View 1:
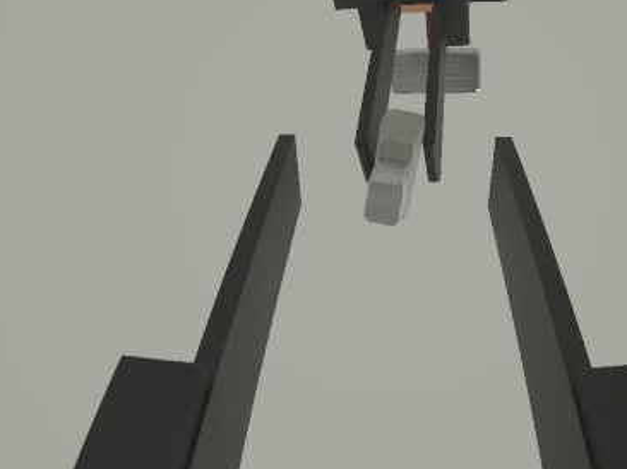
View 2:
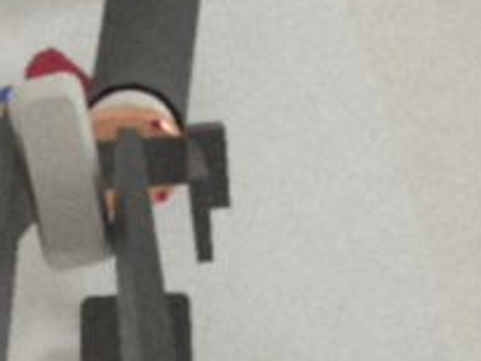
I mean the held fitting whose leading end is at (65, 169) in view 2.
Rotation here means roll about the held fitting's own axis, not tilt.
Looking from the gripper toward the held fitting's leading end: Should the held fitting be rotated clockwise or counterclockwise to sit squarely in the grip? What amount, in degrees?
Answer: 13 degrees clockwise
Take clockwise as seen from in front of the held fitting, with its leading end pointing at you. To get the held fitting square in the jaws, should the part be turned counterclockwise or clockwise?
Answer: Counterclockwise
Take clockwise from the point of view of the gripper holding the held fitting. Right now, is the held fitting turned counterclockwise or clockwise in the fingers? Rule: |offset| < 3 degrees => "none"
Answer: Counterclockwise
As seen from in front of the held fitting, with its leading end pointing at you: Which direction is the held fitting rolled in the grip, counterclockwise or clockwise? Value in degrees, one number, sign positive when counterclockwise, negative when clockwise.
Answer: -13
